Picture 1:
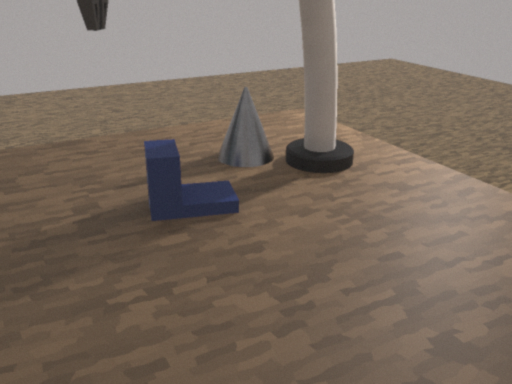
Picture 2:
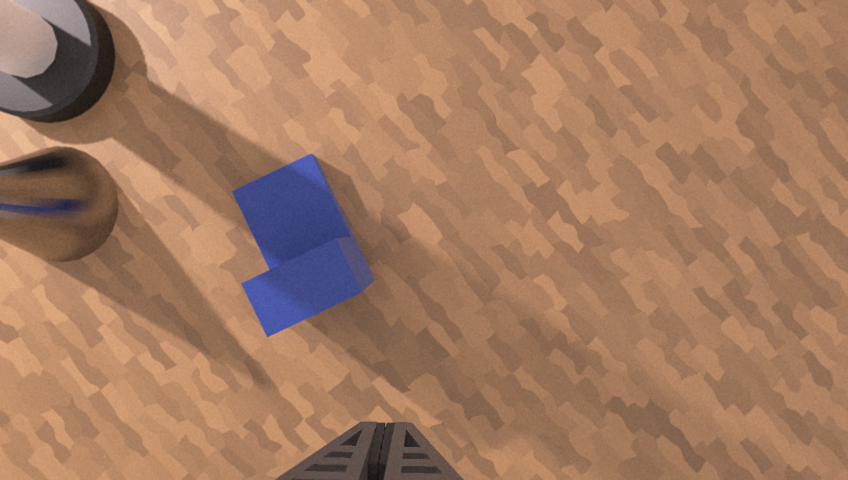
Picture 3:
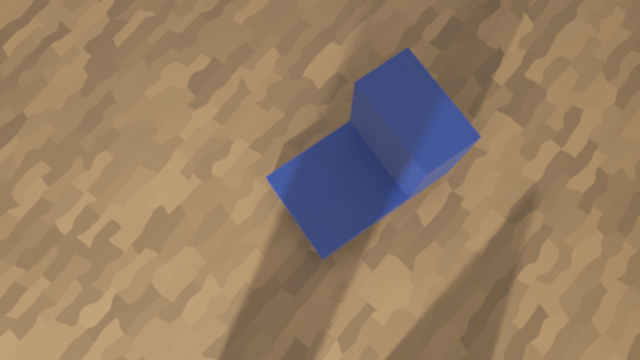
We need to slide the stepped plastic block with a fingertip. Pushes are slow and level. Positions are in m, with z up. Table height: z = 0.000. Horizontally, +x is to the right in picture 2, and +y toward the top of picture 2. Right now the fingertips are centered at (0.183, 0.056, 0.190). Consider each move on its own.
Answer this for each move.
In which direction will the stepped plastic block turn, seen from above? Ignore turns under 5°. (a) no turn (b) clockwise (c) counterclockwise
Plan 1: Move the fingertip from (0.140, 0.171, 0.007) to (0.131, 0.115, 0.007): c
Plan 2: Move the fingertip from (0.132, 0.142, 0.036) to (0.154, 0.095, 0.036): b
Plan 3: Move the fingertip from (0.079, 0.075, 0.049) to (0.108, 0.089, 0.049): a
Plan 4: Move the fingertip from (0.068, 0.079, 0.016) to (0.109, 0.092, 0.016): a
